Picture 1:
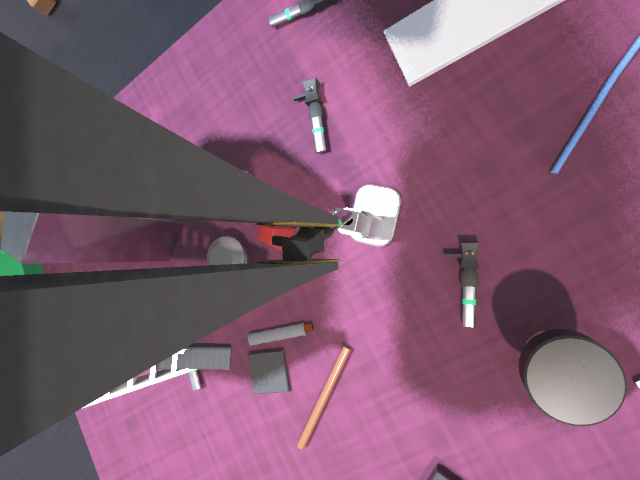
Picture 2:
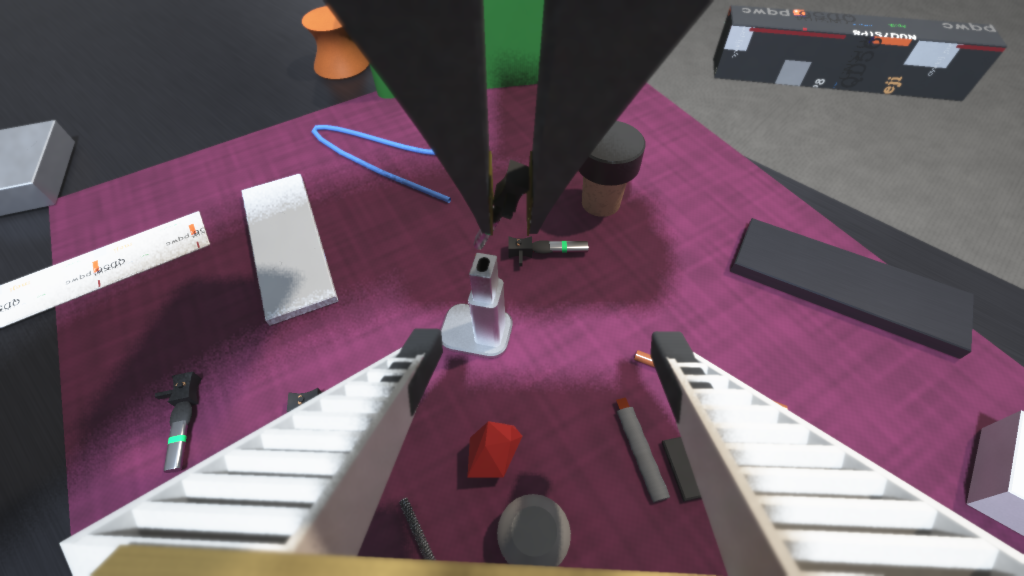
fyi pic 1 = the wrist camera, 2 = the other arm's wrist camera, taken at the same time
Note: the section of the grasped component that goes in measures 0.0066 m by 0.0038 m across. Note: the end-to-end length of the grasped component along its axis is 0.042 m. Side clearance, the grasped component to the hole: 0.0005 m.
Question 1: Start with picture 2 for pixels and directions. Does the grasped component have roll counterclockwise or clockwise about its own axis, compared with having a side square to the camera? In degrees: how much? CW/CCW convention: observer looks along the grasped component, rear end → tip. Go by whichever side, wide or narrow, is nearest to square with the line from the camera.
counterclockwise, 16°
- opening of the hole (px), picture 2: (483, 264)
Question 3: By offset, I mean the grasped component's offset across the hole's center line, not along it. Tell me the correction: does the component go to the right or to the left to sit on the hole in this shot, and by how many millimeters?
To the right, 0.7 millimeters
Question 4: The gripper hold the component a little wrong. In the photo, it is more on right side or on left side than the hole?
Left side
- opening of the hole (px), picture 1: (344, 219)
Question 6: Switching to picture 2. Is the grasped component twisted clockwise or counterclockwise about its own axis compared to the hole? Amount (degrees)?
counterclockwise, 5°
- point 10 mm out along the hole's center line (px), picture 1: (337, 217)
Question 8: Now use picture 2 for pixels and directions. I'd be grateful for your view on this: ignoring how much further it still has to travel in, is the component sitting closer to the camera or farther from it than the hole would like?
farther
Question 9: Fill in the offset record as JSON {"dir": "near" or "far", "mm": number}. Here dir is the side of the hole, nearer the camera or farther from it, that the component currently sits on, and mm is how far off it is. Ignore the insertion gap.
{"dir": "far", "mm": 3.3}
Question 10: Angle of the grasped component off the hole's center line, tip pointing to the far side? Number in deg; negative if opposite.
11
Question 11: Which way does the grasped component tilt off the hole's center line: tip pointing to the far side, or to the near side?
far side
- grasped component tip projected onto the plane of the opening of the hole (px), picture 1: (351, 216)
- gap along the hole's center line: 9.6 mm
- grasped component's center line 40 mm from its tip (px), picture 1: (297, 249)
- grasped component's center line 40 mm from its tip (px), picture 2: (517, 179)
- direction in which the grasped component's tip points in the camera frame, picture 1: [0.44, -0.34, 0.83]
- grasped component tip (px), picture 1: (345, 214)
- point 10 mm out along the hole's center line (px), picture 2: (481, 248)
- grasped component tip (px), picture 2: (478, 242)
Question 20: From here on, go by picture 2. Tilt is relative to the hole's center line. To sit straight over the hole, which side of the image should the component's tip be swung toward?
Right
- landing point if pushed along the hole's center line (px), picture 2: (480, 258)
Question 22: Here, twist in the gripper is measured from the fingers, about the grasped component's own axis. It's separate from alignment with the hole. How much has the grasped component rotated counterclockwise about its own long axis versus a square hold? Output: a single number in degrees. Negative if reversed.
-9
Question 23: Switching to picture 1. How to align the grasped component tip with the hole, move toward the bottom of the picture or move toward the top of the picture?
down
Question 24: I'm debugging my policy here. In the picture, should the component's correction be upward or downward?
Downward
